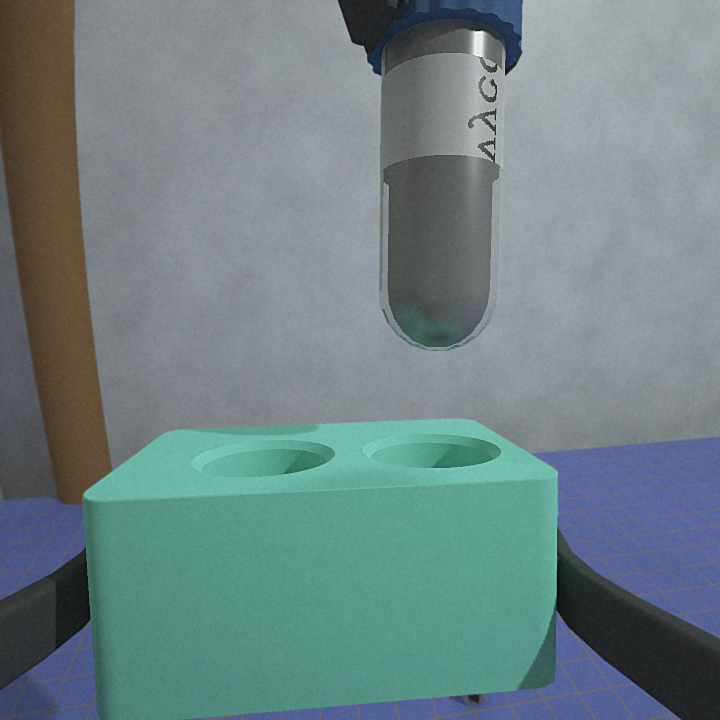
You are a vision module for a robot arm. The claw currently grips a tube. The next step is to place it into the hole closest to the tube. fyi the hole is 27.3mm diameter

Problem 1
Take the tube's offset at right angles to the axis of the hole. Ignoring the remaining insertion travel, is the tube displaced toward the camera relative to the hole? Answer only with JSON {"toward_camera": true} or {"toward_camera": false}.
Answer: {"toward_camera": false}

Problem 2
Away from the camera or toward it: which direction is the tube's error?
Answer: Away from the camera.

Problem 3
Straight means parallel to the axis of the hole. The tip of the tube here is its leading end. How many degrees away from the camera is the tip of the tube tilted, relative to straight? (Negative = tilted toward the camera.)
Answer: -1.8°

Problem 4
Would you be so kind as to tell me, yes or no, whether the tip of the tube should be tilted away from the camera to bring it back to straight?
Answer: Yes

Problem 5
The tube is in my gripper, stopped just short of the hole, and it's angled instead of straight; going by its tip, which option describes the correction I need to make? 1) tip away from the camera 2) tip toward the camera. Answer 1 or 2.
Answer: 1

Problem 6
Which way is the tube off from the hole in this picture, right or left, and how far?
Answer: Right, 1.6 mm

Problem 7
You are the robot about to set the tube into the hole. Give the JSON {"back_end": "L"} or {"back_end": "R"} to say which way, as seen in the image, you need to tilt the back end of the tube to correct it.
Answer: {"back_end": "L"}
